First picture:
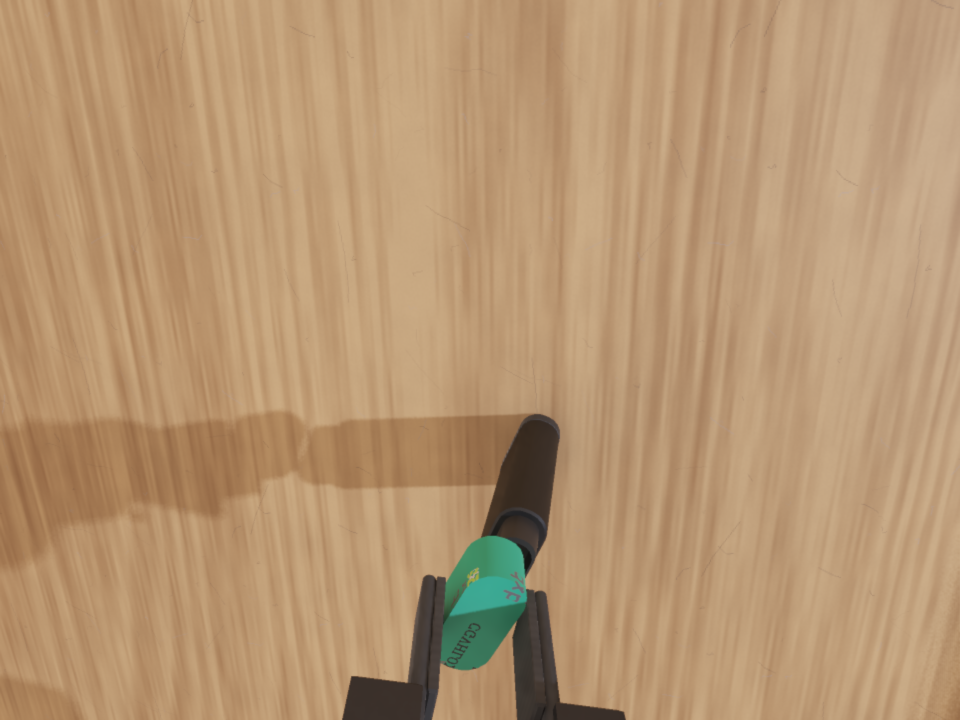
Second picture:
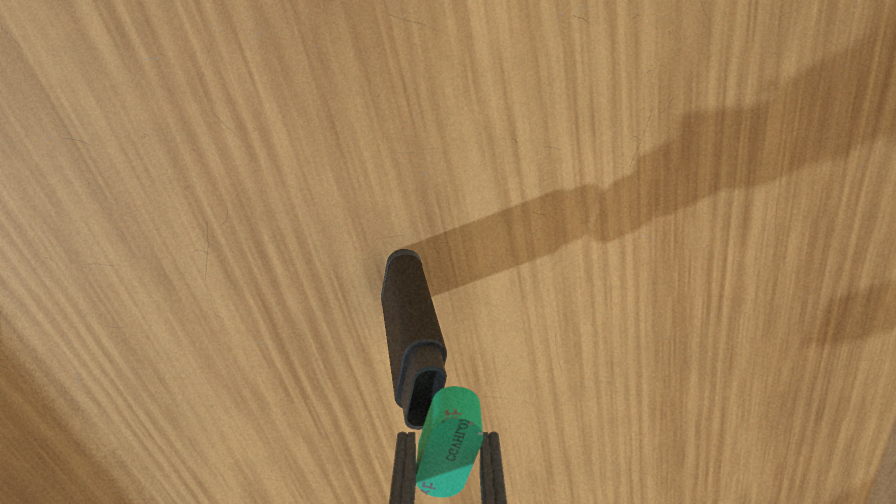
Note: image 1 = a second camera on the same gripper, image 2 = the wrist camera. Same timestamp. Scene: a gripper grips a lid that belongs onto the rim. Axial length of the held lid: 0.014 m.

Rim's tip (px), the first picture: [503, 577]
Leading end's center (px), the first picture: [478, 581]
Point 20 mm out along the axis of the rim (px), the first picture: [491, 632]
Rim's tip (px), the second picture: [425, 399]
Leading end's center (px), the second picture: [448, 424]
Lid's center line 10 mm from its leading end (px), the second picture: [448, 449]
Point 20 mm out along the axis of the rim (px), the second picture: [435, 449]
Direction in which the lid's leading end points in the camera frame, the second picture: [0.00, -0.41, 0.91]
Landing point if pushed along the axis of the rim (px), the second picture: [443, 404]
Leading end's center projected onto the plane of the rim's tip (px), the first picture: [484, 560]

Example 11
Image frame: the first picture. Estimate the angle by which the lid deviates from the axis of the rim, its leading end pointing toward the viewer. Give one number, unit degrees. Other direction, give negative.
+4

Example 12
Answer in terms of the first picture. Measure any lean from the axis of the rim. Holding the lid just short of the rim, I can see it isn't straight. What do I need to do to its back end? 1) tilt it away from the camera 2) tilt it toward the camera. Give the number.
2

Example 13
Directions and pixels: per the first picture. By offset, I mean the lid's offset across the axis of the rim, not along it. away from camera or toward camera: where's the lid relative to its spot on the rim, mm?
toward camera, 3 mm

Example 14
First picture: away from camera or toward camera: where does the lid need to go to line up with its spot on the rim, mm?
away from camera, 3 mm

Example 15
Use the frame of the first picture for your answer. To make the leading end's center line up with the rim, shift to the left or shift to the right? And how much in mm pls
Right, 6 mm

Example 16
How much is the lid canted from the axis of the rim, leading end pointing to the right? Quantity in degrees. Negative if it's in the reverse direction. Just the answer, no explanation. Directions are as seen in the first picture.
-11

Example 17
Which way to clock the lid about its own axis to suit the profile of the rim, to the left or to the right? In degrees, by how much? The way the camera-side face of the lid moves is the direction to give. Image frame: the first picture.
Left, 4°

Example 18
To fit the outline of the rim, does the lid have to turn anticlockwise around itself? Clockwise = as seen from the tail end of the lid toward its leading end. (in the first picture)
Yes

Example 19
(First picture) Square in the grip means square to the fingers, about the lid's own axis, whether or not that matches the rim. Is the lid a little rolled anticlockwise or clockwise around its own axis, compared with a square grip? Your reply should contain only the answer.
Clockwise
